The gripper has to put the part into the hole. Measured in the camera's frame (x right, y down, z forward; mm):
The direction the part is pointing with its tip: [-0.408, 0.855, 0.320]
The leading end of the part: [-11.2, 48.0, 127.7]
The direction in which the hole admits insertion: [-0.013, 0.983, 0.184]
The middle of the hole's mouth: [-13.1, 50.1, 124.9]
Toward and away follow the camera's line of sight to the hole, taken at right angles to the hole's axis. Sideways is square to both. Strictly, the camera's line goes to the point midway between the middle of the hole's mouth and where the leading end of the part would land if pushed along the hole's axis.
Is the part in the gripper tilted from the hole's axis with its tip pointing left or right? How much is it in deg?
left, 22 degrees
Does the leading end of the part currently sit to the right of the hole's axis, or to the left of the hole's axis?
right
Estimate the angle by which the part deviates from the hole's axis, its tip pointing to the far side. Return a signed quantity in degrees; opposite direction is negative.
12
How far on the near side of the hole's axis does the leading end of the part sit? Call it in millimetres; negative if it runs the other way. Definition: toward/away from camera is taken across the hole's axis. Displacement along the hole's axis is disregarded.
-2.9
